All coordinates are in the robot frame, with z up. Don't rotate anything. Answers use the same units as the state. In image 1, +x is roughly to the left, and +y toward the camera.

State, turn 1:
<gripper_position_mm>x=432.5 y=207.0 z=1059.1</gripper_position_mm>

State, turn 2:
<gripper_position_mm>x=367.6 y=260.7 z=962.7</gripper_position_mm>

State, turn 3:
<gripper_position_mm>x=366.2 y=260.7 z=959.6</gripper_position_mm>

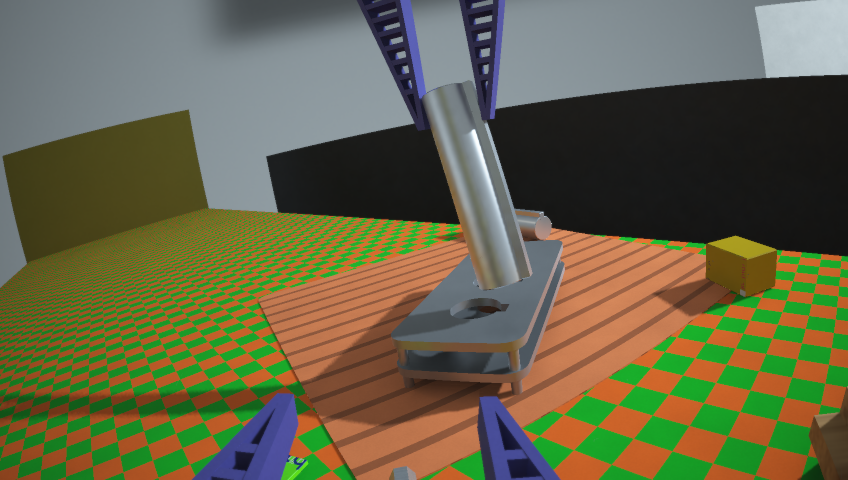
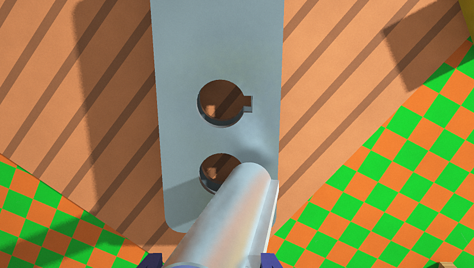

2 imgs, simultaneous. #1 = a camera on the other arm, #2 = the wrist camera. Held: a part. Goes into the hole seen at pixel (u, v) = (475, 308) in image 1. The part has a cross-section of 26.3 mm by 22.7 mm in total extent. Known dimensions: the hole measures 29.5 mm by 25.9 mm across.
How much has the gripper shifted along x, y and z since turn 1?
x=-66.3 y=53.7 z=-99.5
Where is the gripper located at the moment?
x=366.2 y=260.7 z=959.6
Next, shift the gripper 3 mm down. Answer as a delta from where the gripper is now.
x=0.0 y=0.0 z=-3.0
